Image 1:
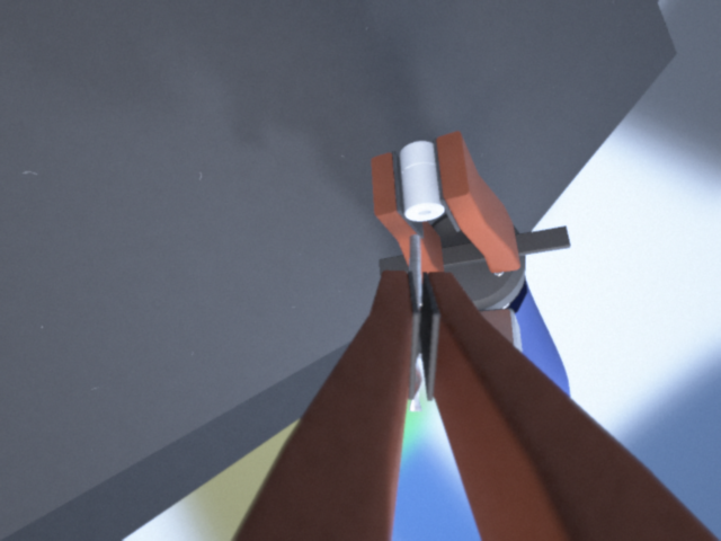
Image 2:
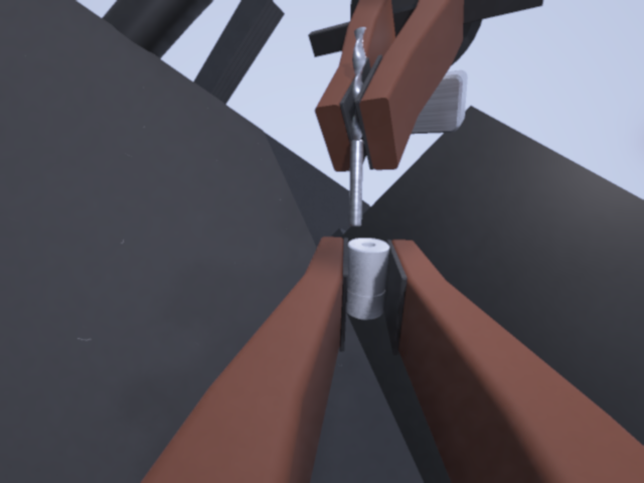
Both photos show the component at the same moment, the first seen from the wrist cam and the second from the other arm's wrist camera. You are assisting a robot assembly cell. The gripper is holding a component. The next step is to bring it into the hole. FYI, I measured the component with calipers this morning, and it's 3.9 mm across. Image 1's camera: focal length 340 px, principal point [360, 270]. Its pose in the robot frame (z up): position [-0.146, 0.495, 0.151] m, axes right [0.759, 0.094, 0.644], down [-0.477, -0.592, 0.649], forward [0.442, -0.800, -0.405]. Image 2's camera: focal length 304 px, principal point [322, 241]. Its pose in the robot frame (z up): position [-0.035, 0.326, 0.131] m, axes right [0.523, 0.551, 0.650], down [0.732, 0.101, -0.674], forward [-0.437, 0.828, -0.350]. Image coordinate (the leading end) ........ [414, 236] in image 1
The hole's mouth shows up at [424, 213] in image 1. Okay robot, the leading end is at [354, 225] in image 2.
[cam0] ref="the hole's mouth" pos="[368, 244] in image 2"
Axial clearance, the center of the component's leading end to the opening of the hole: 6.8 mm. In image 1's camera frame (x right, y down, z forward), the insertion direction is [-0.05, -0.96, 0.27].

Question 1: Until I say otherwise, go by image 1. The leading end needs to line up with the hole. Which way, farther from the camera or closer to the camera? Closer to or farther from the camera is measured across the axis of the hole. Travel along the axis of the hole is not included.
closer
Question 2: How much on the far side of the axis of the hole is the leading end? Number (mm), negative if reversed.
+3.6
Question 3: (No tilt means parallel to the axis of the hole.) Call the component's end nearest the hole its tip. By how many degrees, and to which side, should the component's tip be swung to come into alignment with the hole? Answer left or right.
4 degrees, left
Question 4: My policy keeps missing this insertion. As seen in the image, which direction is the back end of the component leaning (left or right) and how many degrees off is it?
Left, 4 degrees
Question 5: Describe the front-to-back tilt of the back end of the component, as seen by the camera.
Leaning toward the camera
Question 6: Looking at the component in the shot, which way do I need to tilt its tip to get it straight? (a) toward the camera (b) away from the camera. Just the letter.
a
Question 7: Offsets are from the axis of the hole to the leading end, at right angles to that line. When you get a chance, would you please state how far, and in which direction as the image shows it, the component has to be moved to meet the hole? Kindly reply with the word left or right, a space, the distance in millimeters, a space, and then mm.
right 4.0 mm
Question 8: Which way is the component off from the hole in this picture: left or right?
left
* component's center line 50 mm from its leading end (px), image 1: [415, 387]
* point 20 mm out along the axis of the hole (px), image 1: [430, 269]
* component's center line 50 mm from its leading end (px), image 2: [359, 52]
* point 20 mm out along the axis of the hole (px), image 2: [373, 181]
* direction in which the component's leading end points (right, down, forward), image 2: [-0.01, 0.99, 0.11]
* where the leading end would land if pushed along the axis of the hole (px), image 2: [353, 246]
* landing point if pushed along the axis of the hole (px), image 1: [413, 218]
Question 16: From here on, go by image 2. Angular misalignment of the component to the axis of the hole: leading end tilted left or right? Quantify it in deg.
right, 2 degrees
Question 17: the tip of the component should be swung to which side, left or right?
left
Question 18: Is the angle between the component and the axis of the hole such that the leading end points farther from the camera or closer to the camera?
closer
